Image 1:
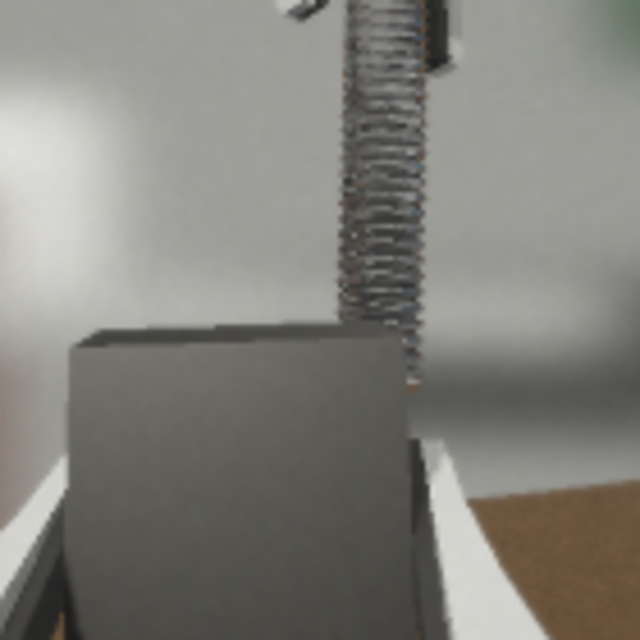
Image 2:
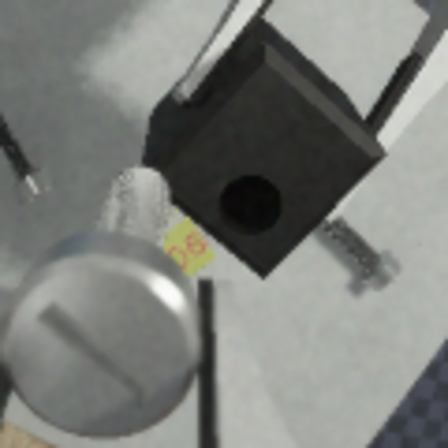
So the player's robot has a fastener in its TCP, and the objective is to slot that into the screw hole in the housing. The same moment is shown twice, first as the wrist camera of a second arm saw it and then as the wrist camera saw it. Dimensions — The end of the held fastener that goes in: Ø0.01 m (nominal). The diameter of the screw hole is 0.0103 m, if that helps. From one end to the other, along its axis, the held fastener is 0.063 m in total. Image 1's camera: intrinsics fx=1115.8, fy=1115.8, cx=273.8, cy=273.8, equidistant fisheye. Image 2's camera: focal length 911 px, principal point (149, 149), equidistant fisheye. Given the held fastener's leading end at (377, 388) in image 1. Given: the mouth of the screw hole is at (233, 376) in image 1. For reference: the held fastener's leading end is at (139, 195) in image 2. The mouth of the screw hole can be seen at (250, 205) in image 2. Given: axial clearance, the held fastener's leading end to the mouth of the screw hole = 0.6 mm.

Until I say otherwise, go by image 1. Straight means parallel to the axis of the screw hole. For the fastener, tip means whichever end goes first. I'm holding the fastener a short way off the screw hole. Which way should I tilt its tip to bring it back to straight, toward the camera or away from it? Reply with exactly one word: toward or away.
toward

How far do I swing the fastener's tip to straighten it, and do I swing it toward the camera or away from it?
4.6°, toward the camera

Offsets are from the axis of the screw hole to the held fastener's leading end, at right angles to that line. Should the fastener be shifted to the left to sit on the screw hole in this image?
Yes

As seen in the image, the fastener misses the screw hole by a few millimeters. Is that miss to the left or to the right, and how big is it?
To the right, 14.9 mm

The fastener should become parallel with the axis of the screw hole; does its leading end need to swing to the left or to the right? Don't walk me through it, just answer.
right

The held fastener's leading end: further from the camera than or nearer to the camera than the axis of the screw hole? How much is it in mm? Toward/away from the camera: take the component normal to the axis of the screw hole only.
further, 9.7 mm

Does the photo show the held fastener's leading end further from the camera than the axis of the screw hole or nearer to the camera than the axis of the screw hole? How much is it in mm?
further, 9.7 mm

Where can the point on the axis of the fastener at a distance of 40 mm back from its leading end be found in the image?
(385, 49)

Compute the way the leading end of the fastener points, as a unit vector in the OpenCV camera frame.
[-0.05, 0.97, -0.24]

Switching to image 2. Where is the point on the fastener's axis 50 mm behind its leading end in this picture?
(110, 306)

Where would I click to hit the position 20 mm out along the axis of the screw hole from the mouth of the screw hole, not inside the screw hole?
(258, 254)

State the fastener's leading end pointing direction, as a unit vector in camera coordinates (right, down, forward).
[0.05, -0.19, 0.98]

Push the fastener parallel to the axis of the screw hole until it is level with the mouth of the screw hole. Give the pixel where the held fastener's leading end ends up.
(139, 194)

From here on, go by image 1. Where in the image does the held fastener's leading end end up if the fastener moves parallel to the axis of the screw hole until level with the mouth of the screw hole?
(377, 394)

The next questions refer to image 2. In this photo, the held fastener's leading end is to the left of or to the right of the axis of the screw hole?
left

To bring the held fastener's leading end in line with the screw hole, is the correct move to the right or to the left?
right

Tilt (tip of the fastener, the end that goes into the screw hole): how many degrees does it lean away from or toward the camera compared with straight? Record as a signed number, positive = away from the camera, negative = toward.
5.9°

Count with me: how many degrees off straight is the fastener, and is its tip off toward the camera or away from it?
5.9 degrees, away from the camera.
